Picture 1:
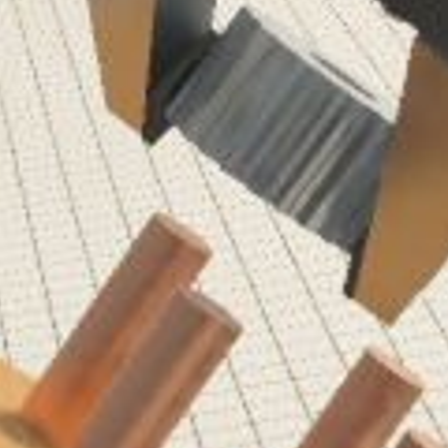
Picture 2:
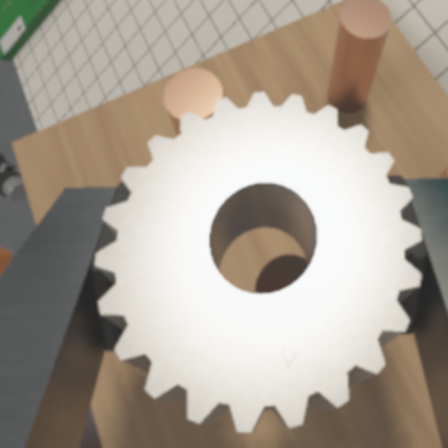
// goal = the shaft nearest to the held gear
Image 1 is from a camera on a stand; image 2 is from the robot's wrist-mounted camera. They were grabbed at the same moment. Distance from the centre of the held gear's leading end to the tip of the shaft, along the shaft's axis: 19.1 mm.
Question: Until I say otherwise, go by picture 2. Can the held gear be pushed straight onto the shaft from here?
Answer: Not yet. Shift the held gear 3.8 mm to the right and 0.6 mm toward the top of the picture. Then push it straight on.
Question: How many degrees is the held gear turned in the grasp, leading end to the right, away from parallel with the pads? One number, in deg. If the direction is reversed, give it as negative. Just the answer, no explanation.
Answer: 0
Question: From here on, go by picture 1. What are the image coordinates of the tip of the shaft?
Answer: (211, 307)
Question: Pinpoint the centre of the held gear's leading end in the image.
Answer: (264, 184)
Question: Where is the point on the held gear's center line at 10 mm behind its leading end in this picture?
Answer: (305, 127)
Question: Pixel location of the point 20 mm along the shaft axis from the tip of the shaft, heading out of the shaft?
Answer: (290, 194)
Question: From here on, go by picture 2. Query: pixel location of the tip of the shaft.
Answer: (288, 290)
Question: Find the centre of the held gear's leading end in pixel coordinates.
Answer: (263, 273)
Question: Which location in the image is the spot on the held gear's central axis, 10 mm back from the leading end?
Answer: (263, 255)
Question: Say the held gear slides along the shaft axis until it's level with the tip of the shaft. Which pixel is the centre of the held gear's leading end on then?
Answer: (265, 294)
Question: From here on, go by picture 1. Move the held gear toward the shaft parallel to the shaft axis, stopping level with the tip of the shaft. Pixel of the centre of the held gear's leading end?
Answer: (190, 292)
